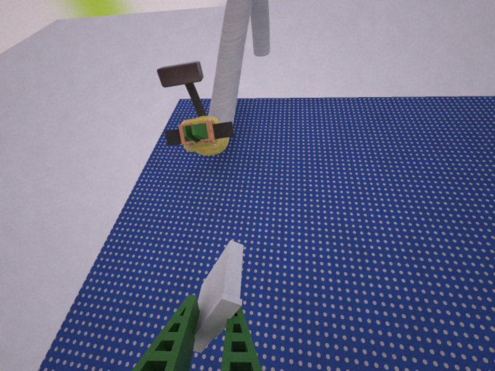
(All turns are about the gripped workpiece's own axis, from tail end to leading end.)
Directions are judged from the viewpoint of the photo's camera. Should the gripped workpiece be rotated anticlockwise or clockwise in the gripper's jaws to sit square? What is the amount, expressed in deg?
anticlockwise, 28 deg

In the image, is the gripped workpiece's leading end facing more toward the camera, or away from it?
away

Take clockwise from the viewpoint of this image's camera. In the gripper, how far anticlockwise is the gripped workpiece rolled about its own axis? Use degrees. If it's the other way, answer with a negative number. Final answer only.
-28

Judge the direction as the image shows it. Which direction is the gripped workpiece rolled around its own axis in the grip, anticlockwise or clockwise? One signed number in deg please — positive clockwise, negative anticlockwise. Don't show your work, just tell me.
28

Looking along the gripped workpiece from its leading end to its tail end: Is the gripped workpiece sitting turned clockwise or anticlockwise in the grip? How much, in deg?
anticlockwise, 28 deg
